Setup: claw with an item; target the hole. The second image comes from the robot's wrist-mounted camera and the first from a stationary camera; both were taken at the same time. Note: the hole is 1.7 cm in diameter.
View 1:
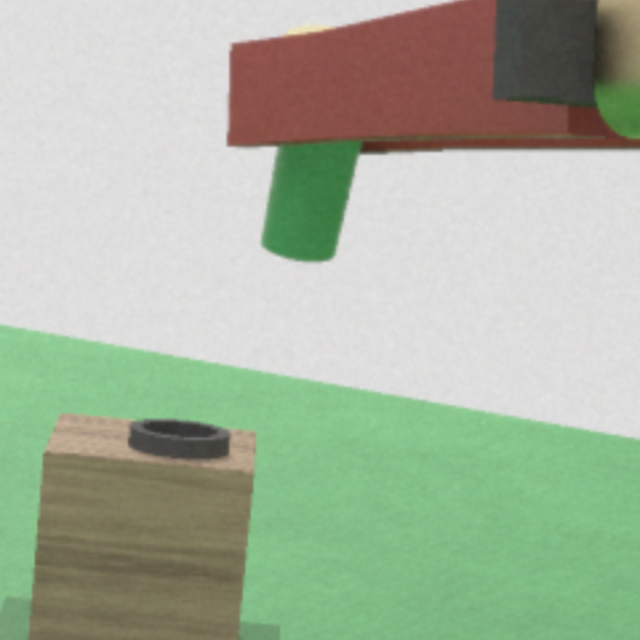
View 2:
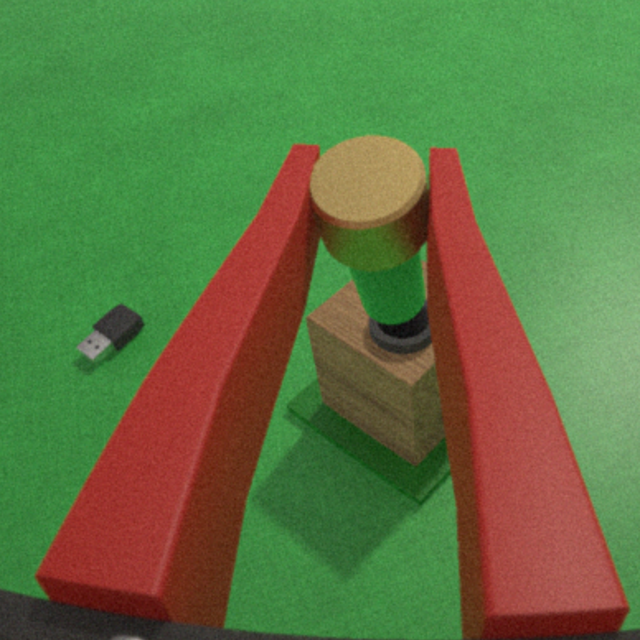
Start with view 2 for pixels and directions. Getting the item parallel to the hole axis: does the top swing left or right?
right
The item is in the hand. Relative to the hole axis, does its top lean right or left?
left
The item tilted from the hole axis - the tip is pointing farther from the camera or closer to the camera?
farther
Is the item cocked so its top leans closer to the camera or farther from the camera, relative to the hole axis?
closer
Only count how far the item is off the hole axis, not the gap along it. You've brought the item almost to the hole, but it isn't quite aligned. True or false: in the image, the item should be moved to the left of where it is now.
False
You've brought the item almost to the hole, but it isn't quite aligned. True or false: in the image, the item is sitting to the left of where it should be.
True
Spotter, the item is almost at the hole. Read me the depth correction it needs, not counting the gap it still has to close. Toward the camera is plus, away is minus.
-33.7 mm
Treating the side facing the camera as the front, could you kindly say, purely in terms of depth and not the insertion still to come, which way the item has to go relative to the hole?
Toward the back
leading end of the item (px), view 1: (297, 247)
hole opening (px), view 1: (180, 429)
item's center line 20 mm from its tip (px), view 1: (316, 157)
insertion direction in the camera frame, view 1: [-0.06, 0.98, 0.20]
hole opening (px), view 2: (403, 318)
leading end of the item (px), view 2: (393, 295)
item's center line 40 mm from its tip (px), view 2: (368, 191)
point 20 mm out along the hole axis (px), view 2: (400, 273)
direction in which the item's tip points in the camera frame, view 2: [0.07, 0.62, 0.78]
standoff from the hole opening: 45.6 mm
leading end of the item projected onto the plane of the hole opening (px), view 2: (401, 405)
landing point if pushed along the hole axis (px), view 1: (276, 462)
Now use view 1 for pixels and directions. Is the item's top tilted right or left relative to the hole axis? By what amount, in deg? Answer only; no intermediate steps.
right, 5°
